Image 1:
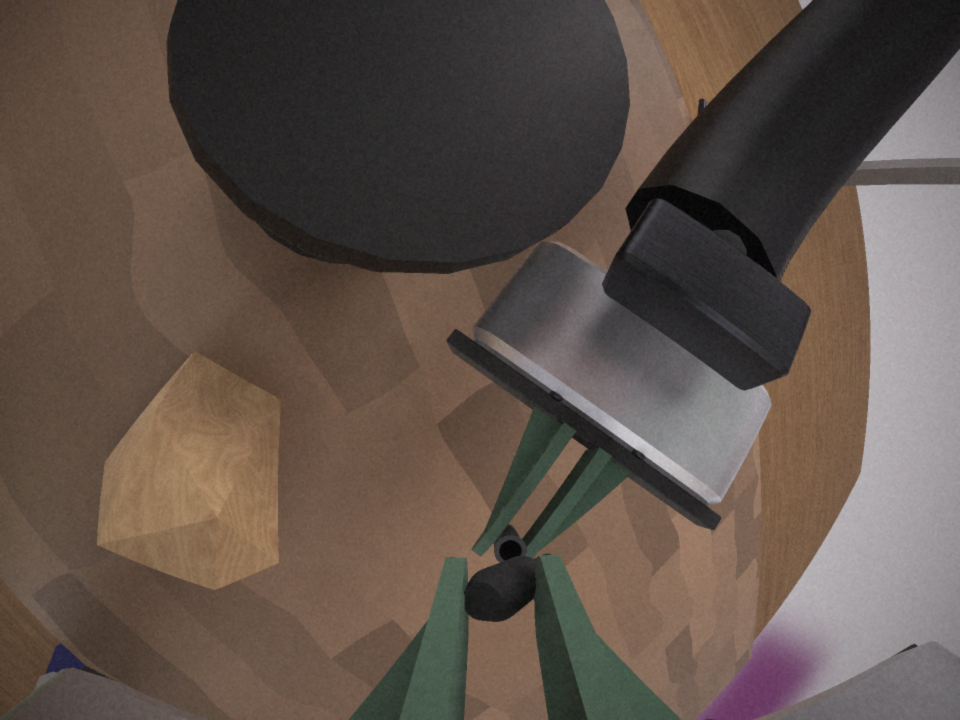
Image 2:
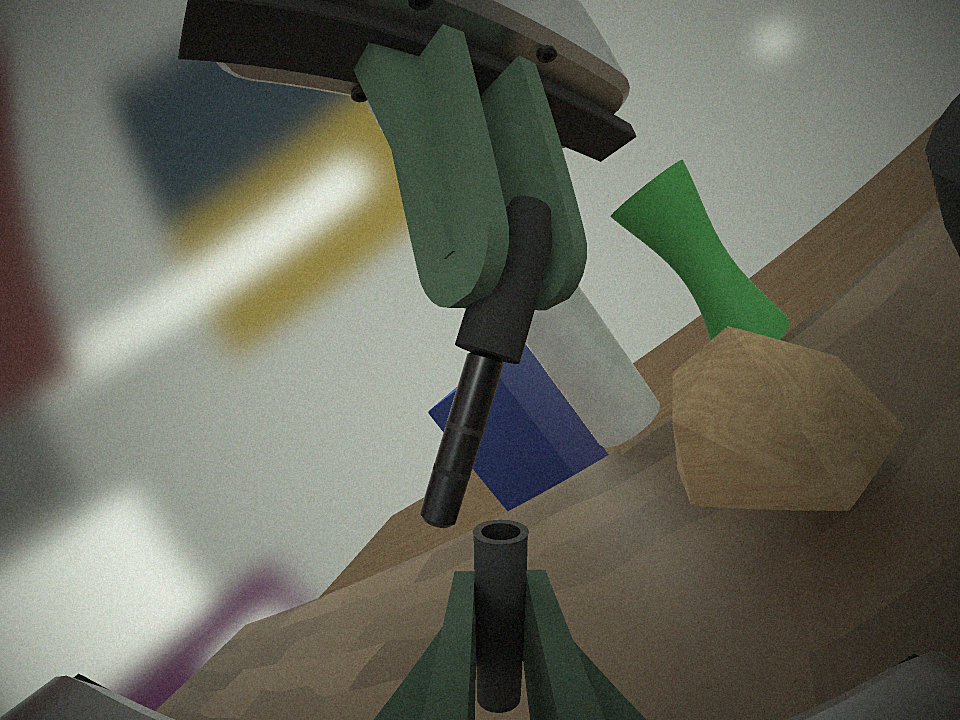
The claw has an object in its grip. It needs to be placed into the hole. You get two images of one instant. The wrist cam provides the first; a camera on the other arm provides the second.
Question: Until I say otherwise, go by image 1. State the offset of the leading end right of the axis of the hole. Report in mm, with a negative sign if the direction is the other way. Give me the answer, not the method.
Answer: 11.1
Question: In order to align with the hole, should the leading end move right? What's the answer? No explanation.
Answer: No
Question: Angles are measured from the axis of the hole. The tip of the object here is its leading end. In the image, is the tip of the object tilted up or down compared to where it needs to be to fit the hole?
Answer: down
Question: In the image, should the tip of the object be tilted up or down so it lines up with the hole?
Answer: up
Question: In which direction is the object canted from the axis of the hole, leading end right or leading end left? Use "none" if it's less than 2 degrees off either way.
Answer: Right
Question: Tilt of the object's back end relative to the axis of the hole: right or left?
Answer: Left
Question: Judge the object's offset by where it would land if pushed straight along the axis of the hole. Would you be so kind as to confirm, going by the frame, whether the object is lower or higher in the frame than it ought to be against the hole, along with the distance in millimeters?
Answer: Lower, 3.7 mm
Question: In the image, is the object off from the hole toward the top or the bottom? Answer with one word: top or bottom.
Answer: bottom
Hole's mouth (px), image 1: [510, 551]
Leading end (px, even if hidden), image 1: [547, 563]
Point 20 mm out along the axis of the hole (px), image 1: [514, 561]
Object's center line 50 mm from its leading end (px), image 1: [495, 593]
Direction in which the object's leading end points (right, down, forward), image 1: [0.35, 0.31, 0.88]
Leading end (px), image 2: [436, 522]
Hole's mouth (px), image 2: [500, 531]
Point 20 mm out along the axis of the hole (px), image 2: [500, 424]
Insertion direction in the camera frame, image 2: [0.01, 1.00, 0.07]
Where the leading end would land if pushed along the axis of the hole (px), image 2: [437, 540]
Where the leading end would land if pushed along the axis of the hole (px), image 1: [546, 561]
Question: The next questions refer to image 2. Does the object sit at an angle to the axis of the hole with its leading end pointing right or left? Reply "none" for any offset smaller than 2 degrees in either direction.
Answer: Left
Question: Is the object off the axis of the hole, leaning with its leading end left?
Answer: Yes
